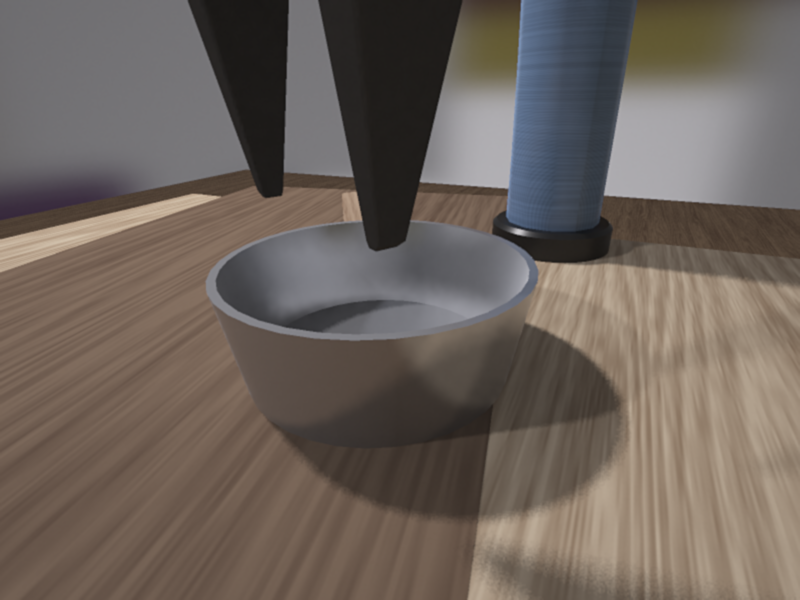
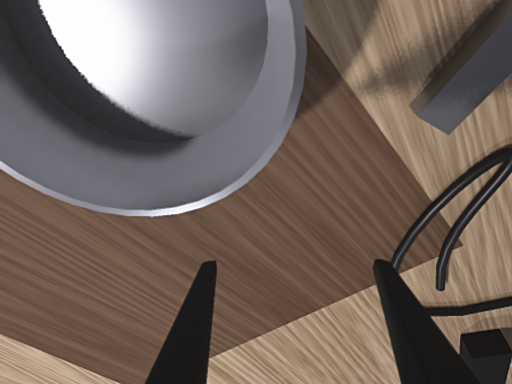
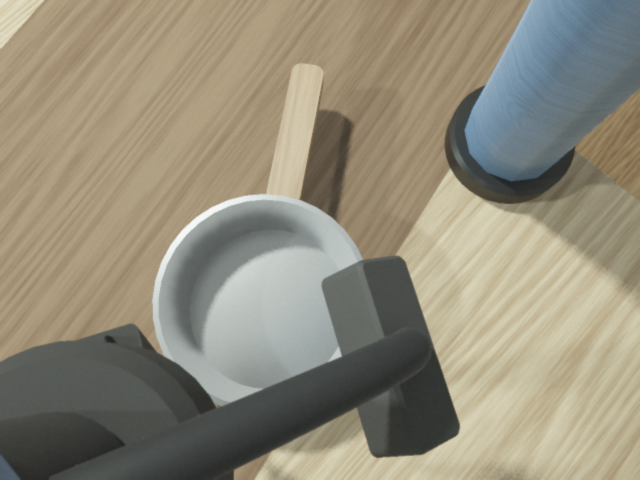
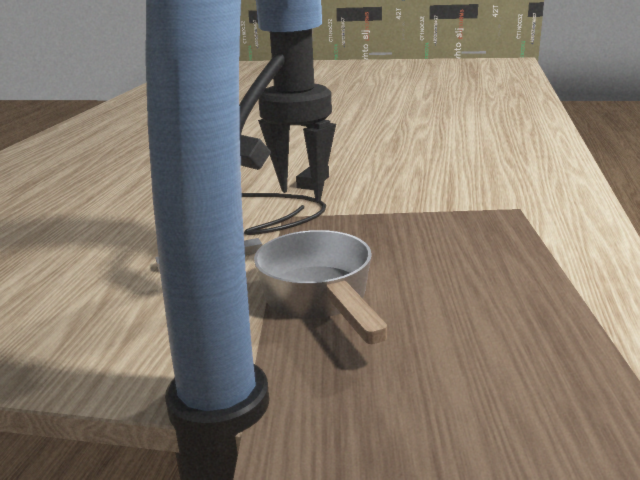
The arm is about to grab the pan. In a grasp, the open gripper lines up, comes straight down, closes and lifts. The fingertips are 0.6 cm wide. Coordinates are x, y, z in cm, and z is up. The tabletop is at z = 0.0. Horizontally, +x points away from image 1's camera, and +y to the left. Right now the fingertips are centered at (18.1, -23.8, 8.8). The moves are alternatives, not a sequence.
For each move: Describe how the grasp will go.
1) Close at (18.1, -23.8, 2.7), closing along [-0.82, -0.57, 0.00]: A finger hits the pan on the way in.
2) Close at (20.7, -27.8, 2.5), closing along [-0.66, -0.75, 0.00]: It swings in the fingers, since they grip too far from its center of mass.
